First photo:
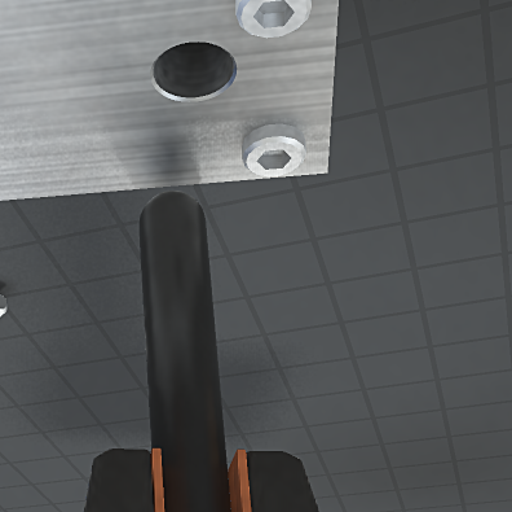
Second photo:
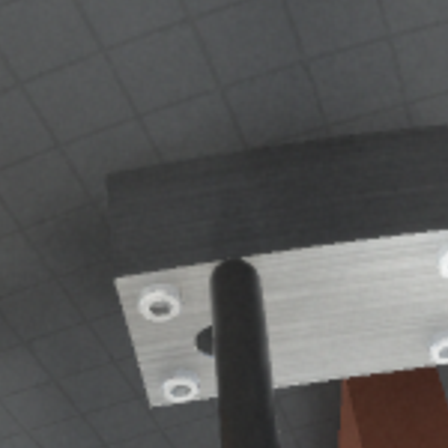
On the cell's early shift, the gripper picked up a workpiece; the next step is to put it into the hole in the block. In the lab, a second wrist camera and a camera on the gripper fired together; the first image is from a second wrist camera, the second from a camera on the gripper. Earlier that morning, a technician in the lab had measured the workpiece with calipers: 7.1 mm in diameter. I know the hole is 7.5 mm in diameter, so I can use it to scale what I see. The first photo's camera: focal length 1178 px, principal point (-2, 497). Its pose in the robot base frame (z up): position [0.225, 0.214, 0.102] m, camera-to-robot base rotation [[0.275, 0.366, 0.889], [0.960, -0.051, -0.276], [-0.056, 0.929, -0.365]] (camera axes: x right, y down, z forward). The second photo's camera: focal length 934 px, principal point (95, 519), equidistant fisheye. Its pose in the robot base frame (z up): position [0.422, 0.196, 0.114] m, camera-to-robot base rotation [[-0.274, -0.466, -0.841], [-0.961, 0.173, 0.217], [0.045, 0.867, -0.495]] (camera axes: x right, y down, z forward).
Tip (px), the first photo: (170, 198)
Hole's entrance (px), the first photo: (193, 72)
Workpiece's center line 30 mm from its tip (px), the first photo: (188, 446)
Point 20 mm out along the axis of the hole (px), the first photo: (194, 255)
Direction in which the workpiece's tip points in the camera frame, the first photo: [0.01, -0.90, 0.43]
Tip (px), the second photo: (233, 264)
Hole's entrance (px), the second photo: (219, 341)
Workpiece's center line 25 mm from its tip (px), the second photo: (248, 421)
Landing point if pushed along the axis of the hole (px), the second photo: (231, 257)
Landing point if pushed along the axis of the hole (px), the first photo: (170, 187)
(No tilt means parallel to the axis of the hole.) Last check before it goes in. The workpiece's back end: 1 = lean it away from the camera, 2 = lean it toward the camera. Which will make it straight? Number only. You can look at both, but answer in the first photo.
1
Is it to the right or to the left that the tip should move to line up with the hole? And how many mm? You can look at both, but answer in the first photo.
Right, 2 mm
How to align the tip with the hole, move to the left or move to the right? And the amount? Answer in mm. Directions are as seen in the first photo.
Right, 2 mm
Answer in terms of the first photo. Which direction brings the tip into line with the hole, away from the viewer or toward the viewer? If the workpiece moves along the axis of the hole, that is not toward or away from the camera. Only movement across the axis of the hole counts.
Toward
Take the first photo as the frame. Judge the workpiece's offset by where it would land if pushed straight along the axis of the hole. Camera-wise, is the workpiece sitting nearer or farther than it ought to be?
farther
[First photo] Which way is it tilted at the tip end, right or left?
left
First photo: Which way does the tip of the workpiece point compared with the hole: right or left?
Left
